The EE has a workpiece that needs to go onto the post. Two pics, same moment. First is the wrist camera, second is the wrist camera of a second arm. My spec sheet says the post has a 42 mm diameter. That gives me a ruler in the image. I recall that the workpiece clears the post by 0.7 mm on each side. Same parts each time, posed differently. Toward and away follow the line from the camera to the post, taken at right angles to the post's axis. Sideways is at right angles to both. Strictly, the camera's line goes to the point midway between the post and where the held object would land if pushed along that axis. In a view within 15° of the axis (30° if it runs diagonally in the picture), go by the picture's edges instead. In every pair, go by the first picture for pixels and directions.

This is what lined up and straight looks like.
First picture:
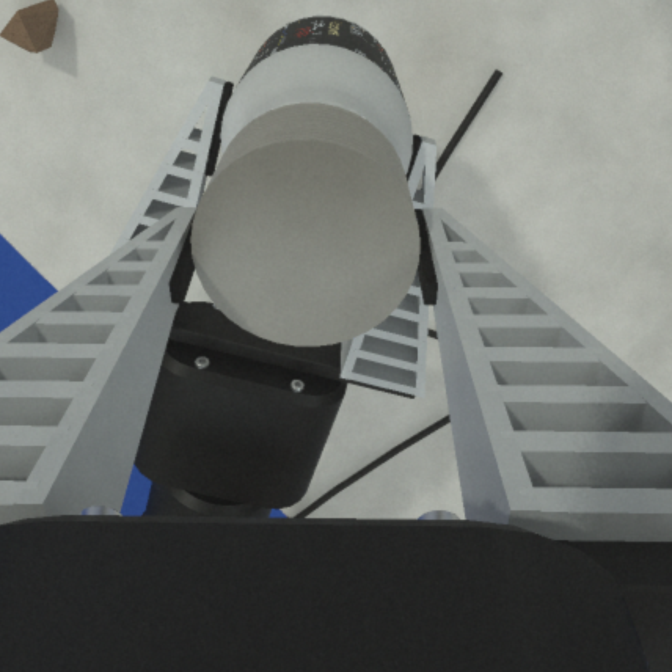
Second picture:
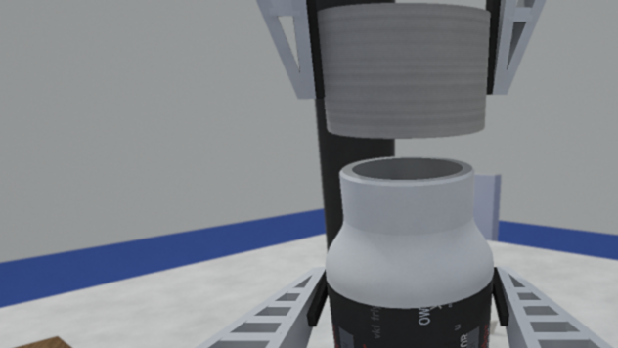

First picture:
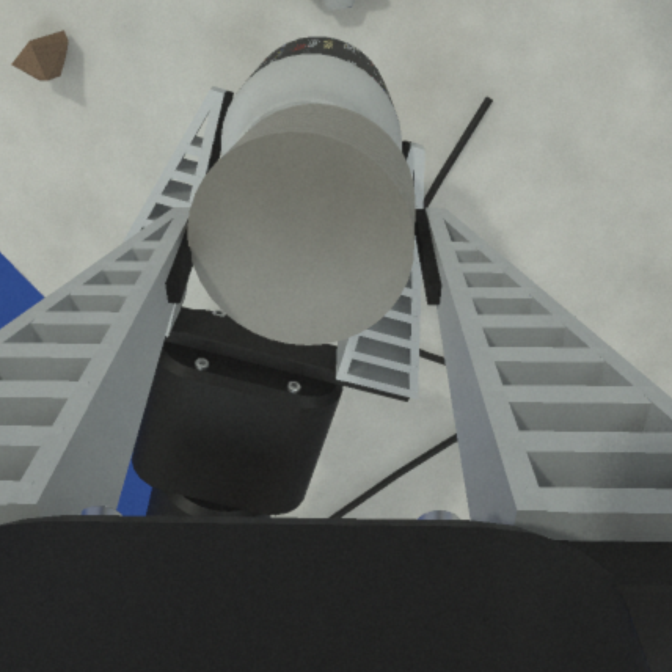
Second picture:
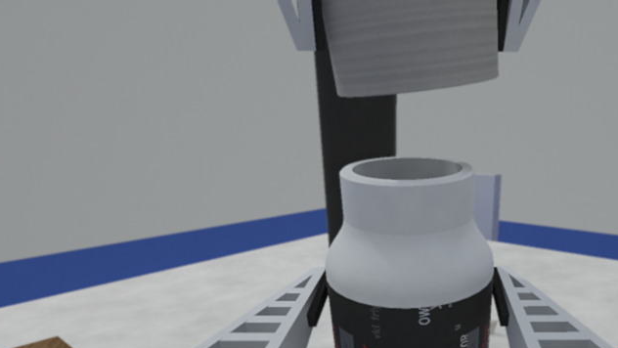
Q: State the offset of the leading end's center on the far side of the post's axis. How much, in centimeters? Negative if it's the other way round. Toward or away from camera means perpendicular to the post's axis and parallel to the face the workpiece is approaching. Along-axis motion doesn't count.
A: -0.11

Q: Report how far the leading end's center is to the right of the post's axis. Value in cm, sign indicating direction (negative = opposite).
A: +0.37

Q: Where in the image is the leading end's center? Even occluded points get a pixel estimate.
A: [318, 199]

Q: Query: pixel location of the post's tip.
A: [306, 175]

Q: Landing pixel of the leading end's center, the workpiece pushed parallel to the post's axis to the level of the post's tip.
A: [320, 173]

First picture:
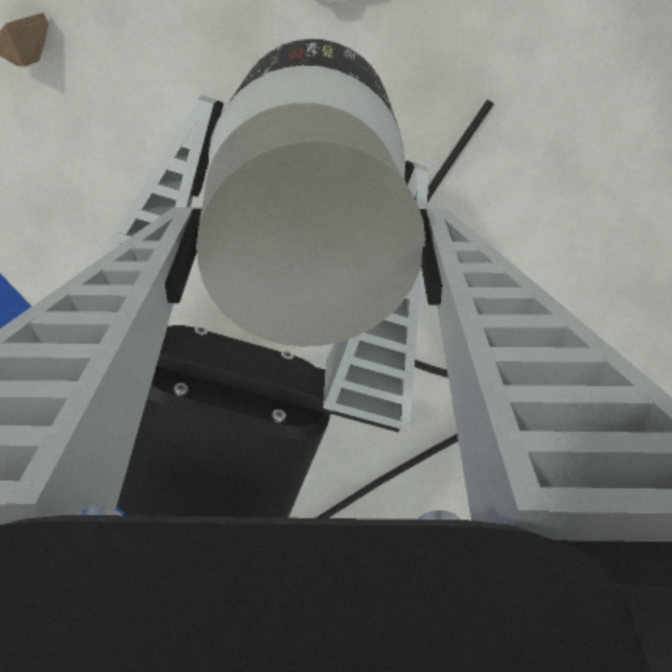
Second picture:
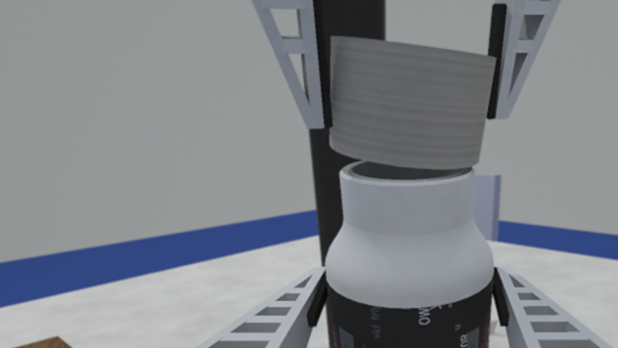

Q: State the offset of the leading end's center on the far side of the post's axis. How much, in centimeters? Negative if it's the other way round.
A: -0.35

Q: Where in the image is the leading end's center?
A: [302, 197]

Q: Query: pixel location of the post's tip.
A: [302, 204]

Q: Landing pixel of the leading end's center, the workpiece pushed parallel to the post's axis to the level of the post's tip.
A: [303, 191]

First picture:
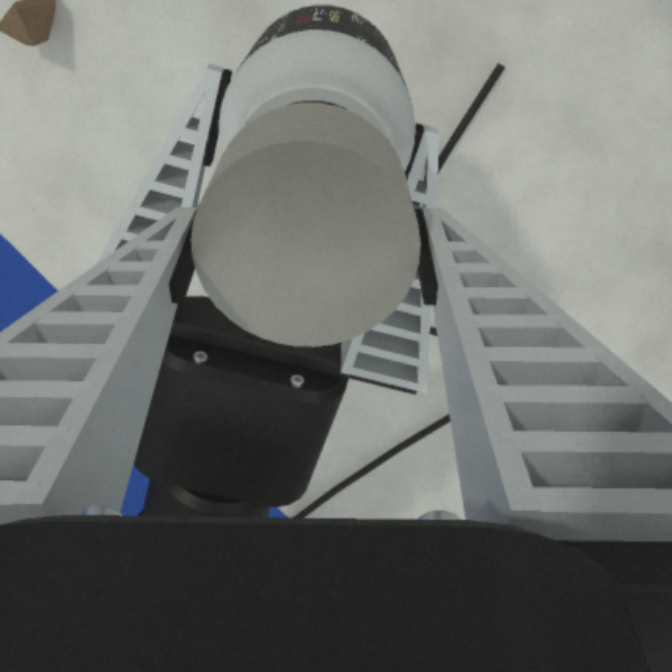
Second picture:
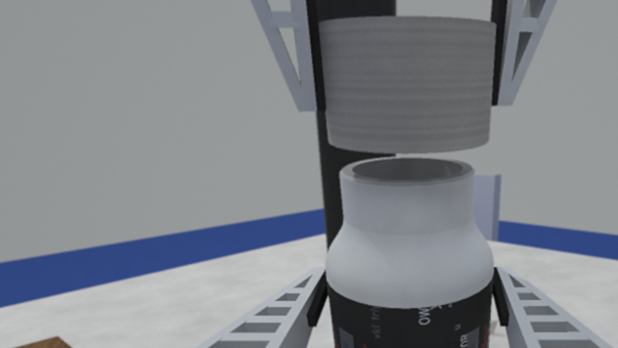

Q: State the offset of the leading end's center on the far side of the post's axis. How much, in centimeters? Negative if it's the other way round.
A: +0.44

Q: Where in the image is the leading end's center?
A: [310, 197]

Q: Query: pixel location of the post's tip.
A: [313, 167]

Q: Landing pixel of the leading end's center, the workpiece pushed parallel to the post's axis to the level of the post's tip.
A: [312, 184]

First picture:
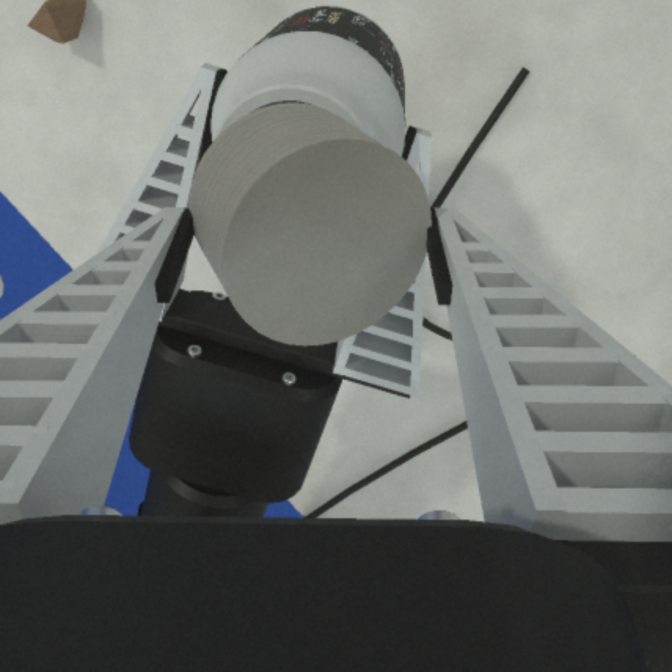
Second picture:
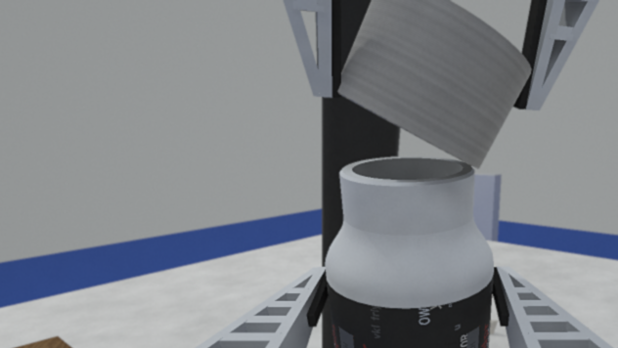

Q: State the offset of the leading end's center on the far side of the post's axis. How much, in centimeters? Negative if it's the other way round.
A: +0.36

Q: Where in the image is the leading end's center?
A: [285, 198]

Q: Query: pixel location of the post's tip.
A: [292, 167]

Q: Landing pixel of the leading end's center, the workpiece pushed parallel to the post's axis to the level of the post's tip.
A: [291, 181]

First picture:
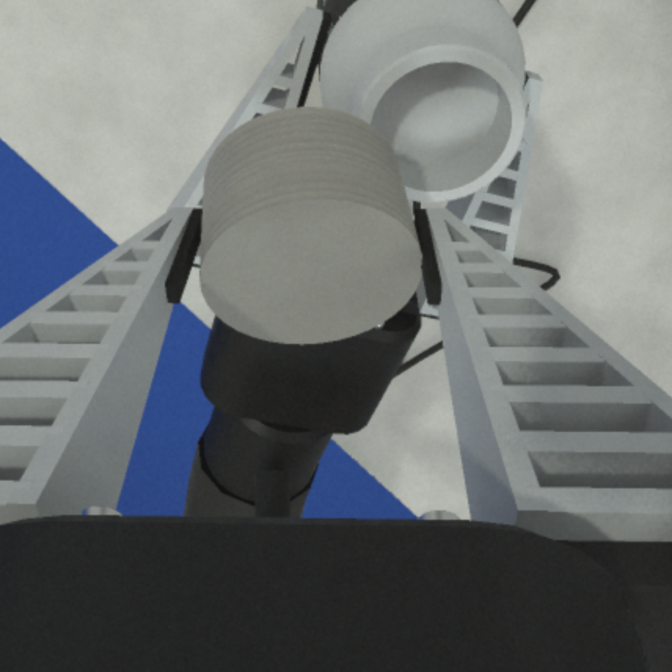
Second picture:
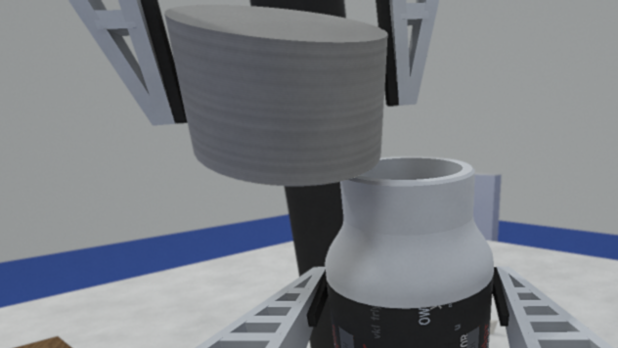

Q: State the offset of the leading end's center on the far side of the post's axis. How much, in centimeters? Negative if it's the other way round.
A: +0.32

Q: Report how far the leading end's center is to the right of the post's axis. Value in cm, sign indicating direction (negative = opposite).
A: -3.48

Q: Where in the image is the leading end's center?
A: [302, 186]

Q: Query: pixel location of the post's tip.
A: [440, 130]

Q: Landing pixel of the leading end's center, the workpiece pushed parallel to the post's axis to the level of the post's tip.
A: [302, 168]
